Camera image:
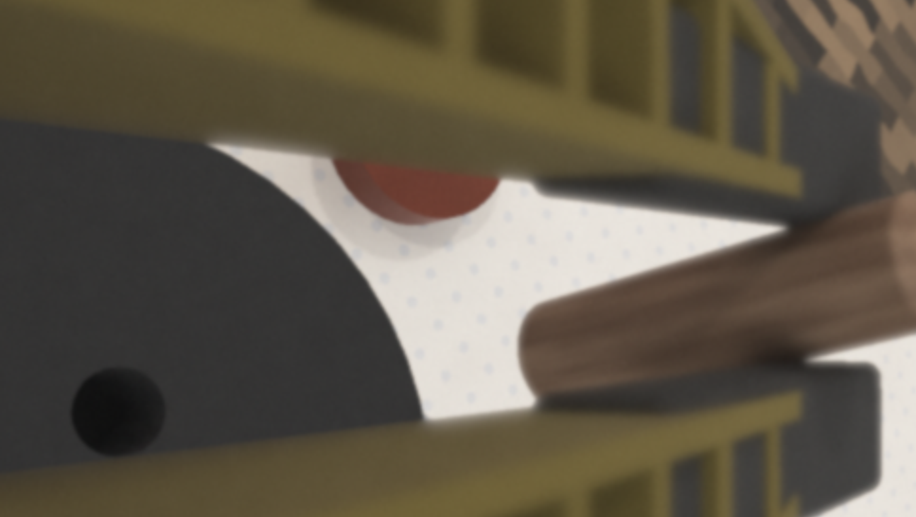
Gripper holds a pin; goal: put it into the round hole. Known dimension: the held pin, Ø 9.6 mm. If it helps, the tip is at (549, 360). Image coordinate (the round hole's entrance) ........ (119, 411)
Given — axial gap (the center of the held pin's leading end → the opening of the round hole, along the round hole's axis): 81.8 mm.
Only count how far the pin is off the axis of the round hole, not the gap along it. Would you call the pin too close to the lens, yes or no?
No
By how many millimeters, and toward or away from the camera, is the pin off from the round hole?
2.9 mm away from the camera.
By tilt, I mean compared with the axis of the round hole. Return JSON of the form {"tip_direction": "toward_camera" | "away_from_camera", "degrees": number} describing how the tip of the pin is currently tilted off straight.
{"tip_direction": "toward_camera", "degrees": 10}
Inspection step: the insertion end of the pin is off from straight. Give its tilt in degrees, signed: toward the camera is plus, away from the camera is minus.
10°
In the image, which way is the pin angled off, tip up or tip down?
Tip down
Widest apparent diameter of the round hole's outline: 95 px
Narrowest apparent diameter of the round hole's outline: 90 px
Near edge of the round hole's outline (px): (71, 417)
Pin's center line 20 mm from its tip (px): (743, 308)
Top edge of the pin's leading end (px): (541, 318)
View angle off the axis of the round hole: 21°
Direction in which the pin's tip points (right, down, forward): [-0.82, 0.21, 0.53]
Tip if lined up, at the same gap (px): (520, 363)
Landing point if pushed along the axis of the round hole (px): (143, 409)
